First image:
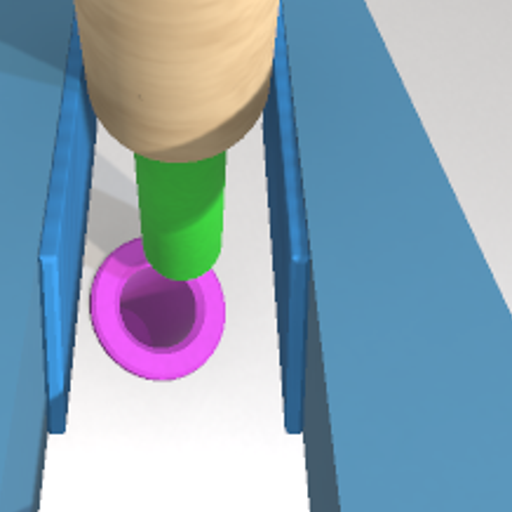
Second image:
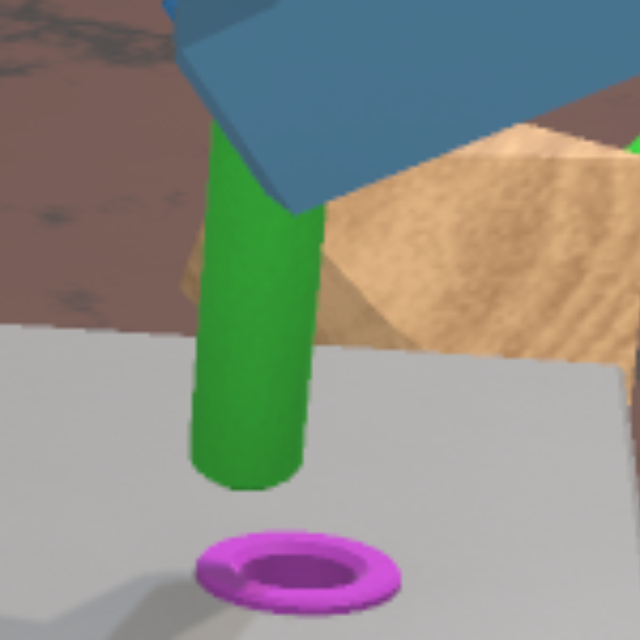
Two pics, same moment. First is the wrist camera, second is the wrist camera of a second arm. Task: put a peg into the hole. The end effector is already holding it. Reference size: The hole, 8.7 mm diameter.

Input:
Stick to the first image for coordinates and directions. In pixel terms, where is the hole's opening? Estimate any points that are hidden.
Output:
(160, 304)
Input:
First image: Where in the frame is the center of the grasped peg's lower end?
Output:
(182, 243)
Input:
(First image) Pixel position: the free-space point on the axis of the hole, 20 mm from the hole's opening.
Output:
(221, 249)
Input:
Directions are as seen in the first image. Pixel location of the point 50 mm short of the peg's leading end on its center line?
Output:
(177, 35)
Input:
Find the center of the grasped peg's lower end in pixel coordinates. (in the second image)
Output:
(245, 463)
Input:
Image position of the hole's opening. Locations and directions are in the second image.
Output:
(298, 564)
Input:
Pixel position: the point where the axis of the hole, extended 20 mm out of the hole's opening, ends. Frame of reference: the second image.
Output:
(314, 302)
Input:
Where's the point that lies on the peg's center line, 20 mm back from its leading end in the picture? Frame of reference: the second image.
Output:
(264, 233)
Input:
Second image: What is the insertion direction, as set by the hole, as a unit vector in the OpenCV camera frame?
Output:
[-0.06, 0.96, 0.28]
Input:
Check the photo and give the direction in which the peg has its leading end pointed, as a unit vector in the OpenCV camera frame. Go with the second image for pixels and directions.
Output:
[-0.08, 0.82, 0.57]
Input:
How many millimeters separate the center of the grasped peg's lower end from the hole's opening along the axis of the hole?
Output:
7.7 mm
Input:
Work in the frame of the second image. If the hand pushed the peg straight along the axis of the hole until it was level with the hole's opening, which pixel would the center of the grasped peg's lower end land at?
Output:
(239, 563)
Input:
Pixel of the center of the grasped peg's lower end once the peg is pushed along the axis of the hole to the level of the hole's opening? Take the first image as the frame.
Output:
(160, 264)
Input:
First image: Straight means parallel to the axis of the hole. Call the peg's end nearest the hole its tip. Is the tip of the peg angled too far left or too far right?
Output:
Too far right
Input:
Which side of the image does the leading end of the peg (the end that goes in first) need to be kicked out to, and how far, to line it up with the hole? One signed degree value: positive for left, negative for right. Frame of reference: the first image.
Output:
18°
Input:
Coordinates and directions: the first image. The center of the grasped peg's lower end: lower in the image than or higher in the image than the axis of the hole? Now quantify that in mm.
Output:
higher, 4.3 mm
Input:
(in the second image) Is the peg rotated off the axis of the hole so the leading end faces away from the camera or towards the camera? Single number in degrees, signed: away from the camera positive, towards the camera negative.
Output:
18
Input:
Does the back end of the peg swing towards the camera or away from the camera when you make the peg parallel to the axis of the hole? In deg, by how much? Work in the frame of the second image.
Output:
away, 18°
